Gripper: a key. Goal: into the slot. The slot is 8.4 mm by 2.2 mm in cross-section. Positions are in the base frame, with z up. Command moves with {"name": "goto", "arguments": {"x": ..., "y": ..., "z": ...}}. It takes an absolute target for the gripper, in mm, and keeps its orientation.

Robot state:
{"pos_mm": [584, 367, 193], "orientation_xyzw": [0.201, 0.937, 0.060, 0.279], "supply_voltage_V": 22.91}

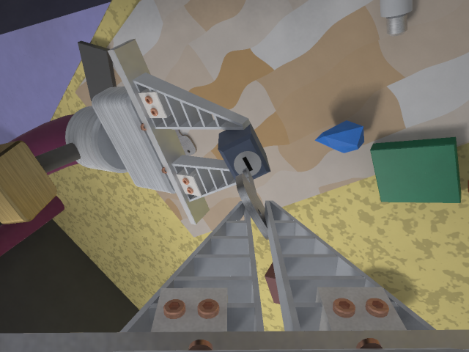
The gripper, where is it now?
[584, 367, 193]
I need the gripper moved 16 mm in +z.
{"name": "goto", "arguments": {"x": 584, "y": 367, "z": 209}}
